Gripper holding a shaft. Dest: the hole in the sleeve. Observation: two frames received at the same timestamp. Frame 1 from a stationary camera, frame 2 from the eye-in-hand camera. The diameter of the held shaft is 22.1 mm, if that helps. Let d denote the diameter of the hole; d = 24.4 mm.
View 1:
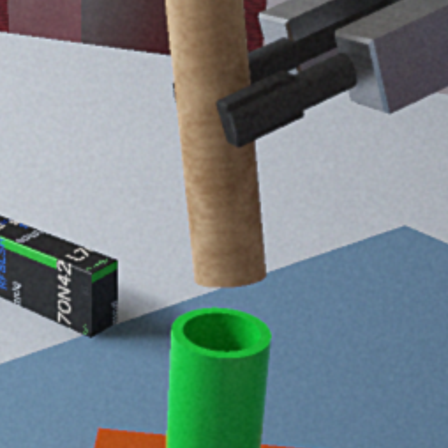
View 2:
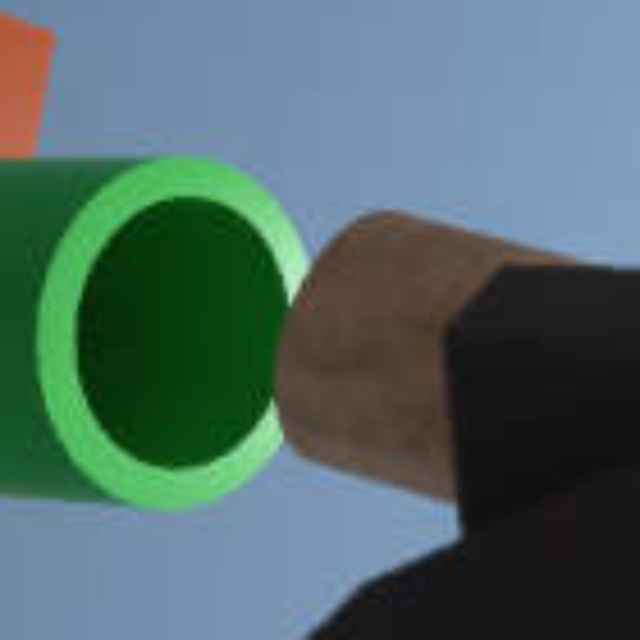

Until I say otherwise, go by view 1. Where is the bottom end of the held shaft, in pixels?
[230, 277]
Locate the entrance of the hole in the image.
[221, 331]
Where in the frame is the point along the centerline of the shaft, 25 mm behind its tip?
[222, 199]
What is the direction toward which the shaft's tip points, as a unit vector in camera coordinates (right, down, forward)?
[0.14, 0.97, 0.22]
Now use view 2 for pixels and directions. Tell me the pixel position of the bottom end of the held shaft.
[361, 337]
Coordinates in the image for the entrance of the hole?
[191, 332]
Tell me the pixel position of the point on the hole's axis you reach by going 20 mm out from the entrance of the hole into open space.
[378, 340]
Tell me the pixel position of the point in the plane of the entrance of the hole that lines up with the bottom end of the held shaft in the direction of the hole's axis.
[176, 329]
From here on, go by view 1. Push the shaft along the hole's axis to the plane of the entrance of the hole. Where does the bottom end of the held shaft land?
[226, 332]
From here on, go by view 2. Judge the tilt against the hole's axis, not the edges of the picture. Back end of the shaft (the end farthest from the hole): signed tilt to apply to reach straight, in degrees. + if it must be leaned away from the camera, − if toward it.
-8°
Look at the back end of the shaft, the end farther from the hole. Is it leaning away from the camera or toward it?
Away
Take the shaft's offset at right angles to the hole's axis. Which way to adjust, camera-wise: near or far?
Far.
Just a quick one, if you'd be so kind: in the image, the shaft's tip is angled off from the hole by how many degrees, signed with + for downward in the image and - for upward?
-12°
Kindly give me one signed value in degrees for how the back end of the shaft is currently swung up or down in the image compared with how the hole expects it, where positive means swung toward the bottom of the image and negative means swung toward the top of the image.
+12°
